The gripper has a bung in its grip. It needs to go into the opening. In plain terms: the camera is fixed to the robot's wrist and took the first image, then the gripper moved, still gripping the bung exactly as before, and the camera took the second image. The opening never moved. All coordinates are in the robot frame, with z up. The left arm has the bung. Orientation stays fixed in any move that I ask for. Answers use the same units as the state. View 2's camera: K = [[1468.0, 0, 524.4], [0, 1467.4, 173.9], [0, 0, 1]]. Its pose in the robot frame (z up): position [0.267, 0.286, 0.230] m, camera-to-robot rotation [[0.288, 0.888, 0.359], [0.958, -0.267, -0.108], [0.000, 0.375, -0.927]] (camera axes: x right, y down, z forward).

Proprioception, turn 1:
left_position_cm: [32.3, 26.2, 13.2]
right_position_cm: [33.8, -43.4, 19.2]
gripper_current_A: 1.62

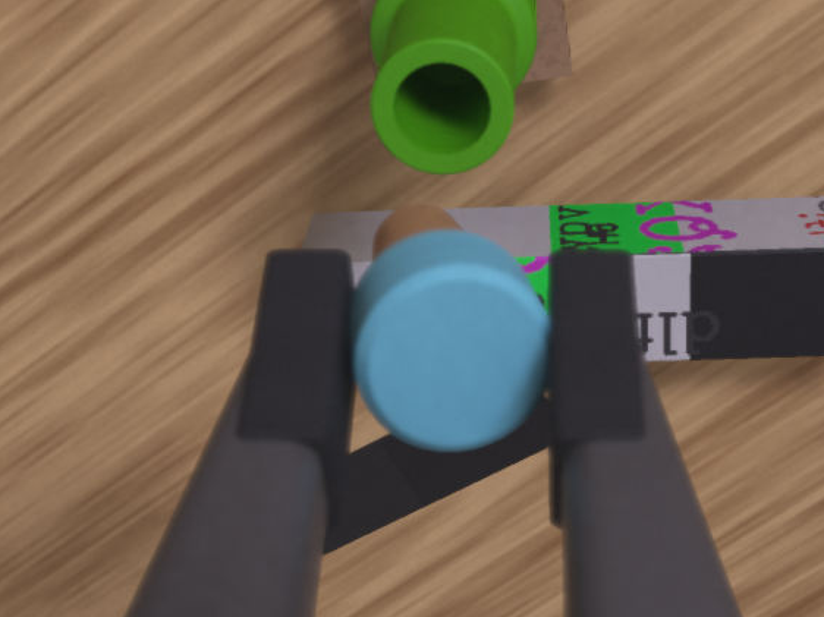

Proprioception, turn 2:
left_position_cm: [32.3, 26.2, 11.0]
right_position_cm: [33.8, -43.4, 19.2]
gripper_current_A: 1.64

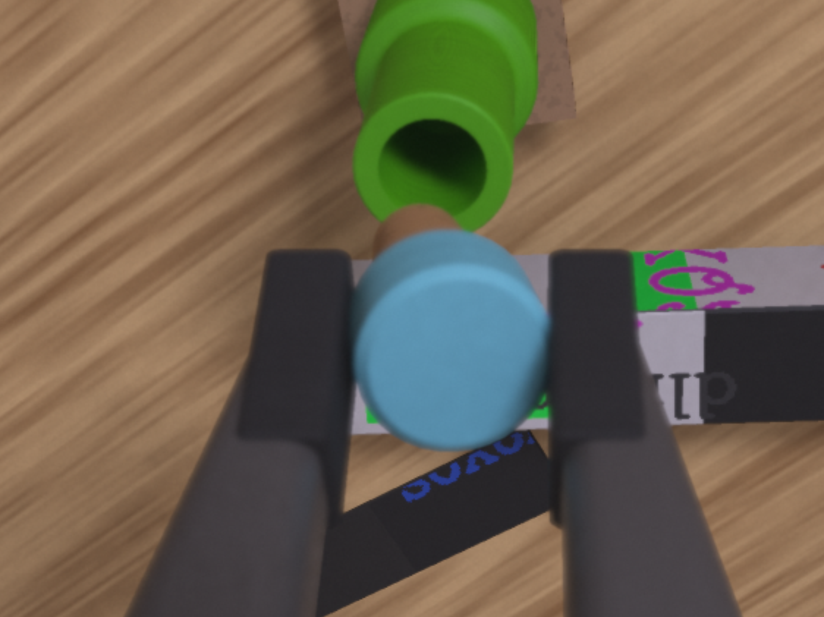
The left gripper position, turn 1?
[32.3, 26.2, 13.2]
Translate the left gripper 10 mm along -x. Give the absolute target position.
[31.3, 26.2, 11.0]
